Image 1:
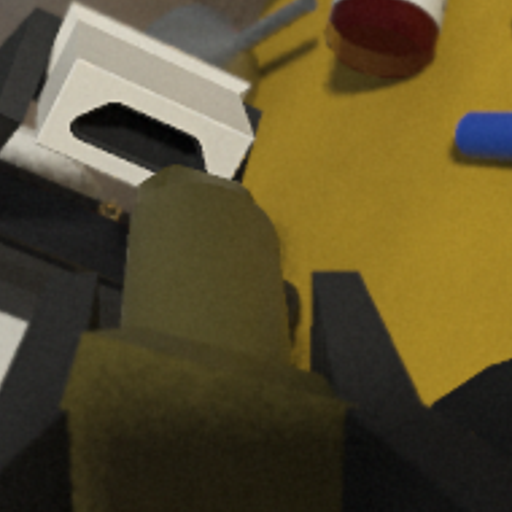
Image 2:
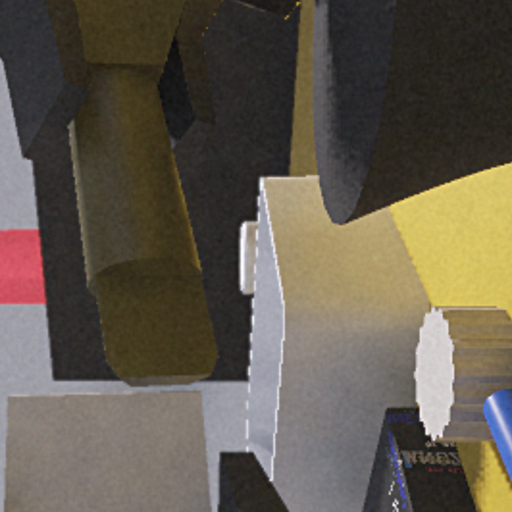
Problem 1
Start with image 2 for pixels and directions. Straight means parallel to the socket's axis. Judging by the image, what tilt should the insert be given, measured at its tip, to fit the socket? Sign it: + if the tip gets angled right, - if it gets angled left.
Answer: -6°
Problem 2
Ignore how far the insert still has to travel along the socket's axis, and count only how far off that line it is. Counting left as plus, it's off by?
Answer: -9.2 mm
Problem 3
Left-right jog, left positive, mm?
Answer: 9.2 mm
